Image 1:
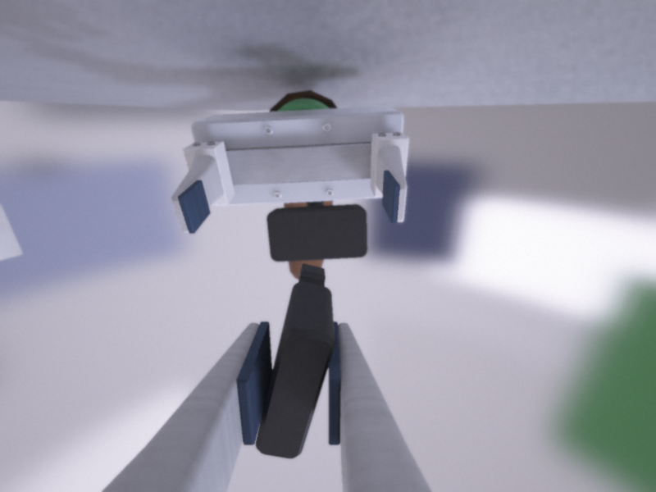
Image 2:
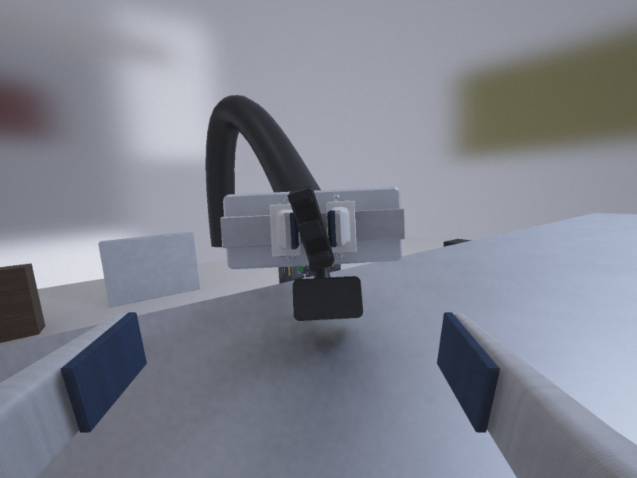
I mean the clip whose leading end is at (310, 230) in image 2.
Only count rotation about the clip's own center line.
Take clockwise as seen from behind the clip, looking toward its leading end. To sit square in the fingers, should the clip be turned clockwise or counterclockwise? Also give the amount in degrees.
14° counterclockwise
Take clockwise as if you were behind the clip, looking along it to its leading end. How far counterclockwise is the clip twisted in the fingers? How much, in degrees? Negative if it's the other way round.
-14
